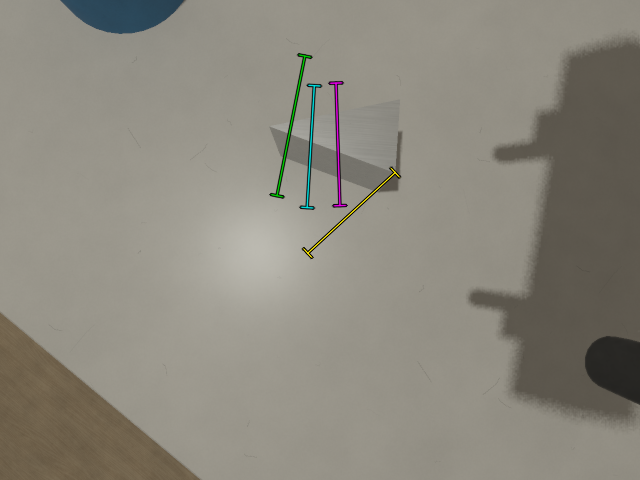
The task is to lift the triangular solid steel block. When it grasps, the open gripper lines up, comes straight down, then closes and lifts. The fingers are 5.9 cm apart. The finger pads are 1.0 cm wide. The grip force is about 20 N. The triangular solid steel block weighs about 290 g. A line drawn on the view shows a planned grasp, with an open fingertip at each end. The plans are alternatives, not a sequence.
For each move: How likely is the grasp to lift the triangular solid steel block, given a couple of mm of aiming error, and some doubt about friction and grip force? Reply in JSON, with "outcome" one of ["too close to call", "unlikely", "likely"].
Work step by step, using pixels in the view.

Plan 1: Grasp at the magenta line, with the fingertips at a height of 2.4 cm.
Open fingertips: (336, 83) and (339, 205)
Way in: clear.
The fingers overlap it by 2.1 cm from their tips.
Width at the pads: 1.7 cm
Once gripped, the pads press on it about 15° from head-on.
Weight: about 290 g
Center of mass: (350, 148), 0.6 cm horizontally from the middle of where it's gripped
The pads can hold that.
Answer: {"outcome": "likely"}

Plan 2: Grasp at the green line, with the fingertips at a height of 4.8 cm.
Open fingertips: (276, 195) and (304, 56)
Way in: clear.
Between the pads: nothing. They close 0.3 cm short of it.
Answer: {"outcome": "unlikely"}

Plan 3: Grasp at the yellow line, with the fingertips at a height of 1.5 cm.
Open fingertips: (307, 253) and (395, 172)
Way in: clear.
The fingers overlap it by 3.0 cm from their tips.
They meet a corner or a slope.
That's too steep for friction to hold.
Answer: {"outcome": "unlikely"}
